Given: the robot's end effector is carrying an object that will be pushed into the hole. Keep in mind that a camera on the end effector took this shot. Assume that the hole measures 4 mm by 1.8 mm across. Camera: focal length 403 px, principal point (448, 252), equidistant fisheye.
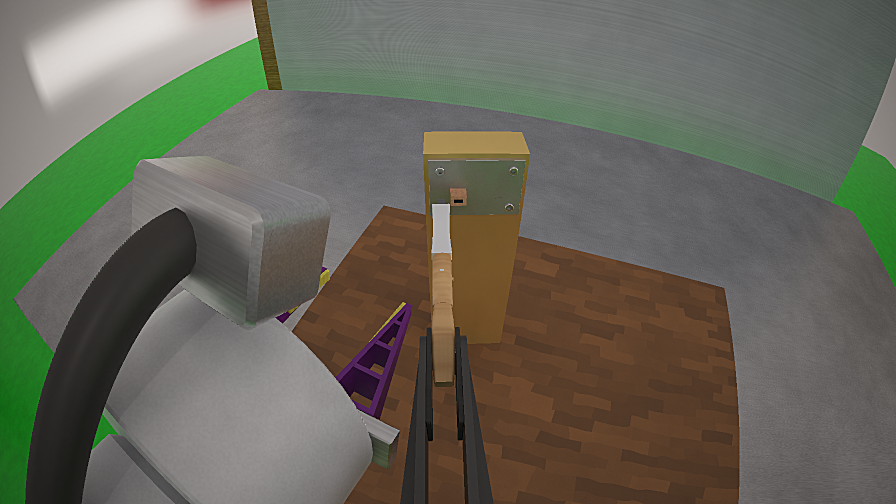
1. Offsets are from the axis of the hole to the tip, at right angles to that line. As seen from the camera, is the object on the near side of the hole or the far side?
near

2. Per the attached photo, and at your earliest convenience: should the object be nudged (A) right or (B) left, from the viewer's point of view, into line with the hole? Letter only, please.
A

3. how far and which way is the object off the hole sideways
8.5 mm left

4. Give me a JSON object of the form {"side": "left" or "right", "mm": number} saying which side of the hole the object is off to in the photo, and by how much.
{"side": "left", "mm": 8.5}
